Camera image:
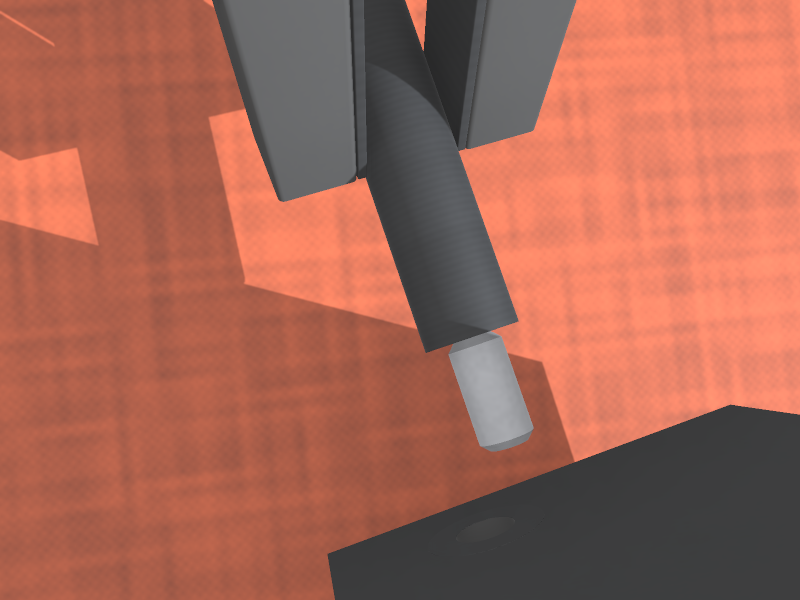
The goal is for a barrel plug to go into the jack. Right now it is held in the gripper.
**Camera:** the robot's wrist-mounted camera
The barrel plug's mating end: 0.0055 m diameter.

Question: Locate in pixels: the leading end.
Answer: (509, 444)
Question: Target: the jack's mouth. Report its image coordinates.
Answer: (485, 529)
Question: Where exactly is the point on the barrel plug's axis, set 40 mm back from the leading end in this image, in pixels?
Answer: (377, 65)
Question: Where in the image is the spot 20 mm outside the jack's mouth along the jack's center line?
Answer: (420, 328)
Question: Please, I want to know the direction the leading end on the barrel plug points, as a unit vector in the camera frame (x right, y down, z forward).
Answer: [0.32, 0.94, -0.08]
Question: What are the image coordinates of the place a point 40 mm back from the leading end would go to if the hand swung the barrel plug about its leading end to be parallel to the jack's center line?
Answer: (382, 53)
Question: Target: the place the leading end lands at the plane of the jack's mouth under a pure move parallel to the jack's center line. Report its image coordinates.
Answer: (530, 509)
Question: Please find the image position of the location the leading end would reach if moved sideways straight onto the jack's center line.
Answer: (464, 463)
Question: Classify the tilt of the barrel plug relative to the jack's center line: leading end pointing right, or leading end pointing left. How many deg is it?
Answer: right, 1°
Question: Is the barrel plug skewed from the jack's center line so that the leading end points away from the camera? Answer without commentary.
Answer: no
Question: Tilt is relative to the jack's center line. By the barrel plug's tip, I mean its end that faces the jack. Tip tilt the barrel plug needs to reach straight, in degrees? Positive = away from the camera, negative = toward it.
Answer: +4°
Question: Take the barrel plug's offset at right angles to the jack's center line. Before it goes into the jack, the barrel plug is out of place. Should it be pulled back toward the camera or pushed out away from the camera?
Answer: Pulled back
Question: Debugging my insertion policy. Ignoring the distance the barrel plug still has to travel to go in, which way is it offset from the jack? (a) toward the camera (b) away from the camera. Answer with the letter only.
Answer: b
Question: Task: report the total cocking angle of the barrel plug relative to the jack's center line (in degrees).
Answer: 4°
